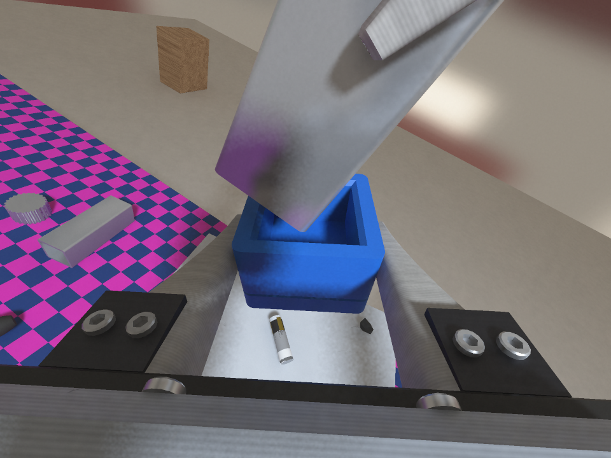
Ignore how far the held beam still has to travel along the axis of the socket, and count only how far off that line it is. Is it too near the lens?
No
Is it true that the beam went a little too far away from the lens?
Yes
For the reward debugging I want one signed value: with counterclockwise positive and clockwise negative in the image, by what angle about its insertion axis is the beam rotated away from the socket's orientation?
-17°
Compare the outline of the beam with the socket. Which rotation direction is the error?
Clockwise
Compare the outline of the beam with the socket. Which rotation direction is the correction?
Counterclockwise
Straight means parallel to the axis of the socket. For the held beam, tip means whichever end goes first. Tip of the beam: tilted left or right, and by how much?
Left by 28°
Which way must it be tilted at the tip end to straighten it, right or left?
right
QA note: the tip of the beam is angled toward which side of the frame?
Left
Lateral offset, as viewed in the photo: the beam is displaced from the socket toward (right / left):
Left
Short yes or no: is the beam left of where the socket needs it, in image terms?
Yes
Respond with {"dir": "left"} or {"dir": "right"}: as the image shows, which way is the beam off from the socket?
{"dir": "left"}
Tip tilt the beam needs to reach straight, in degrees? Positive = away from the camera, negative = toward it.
-4°
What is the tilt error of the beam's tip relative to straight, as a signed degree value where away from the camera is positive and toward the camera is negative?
+4°
